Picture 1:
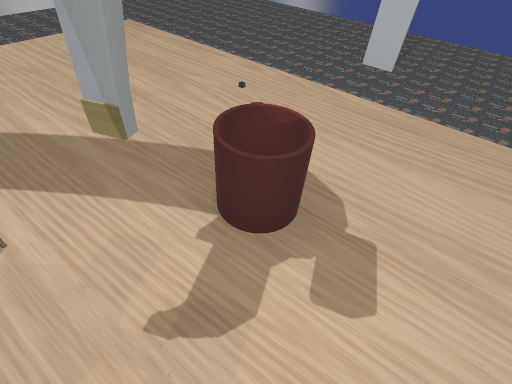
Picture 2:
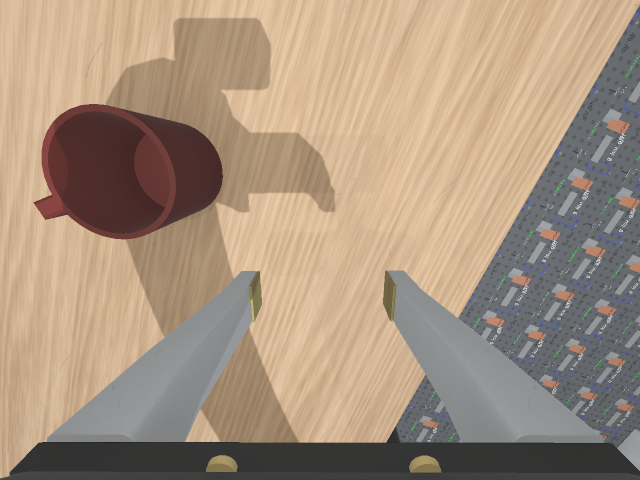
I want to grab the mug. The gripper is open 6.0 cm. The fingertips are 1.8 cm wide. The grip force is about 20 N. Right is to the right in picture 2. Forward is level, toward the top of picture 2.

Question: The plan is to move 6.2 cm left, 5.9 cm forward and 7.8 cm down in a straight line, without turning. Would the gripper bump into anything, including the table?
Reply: Yes.
